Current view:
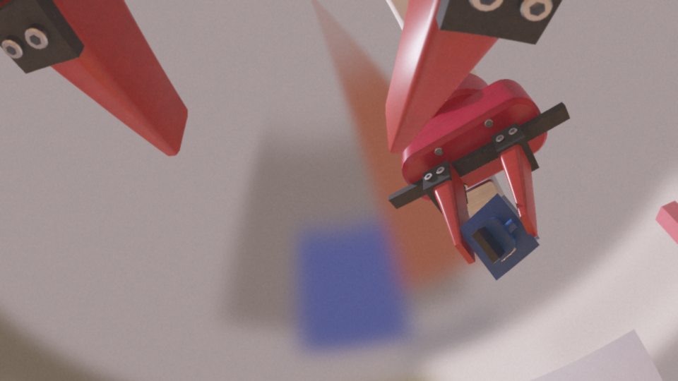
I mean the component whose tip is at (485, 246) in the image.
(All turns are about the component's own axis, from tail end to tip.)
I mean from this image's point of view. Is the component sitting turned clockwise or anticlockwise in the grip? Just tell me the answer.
Anticlockwise
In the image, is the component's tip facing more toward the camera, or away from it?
Toward
